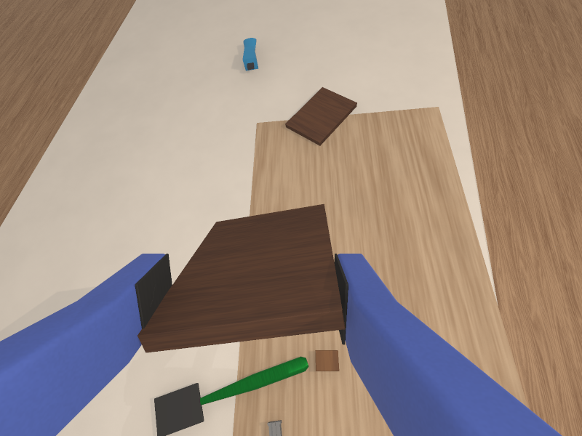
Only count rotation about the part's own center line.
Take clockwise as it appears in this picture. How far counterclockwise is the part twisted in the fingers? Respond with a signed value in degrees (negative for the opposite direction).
11

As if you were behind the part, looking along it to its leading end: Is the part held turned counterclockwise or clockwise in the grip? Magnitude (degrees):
counterclockwise, 11 deg

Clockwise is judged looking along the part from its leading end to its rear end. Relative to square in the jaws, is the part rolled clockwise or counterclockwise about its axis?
clockwise
